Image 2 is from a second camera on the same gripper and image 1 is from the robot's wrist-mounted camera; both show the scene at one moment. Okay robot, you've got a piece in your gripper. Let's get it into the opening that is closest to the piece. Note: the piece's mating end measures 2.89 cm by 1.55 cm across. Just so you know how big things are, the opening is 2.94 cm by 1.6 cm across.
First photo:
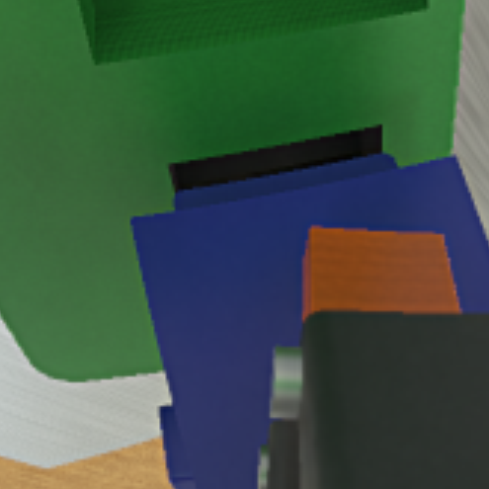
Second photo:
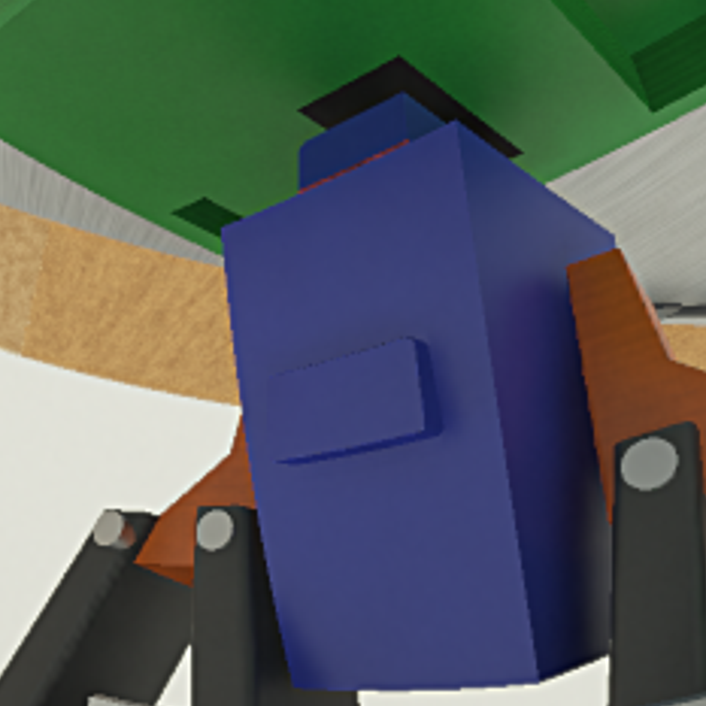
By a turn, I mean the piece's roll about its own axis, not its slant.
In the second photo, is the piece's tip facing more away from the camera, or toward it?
away

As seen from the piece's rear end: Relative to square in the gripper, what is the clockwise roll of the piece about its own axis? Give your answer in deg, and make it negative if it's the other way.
-9
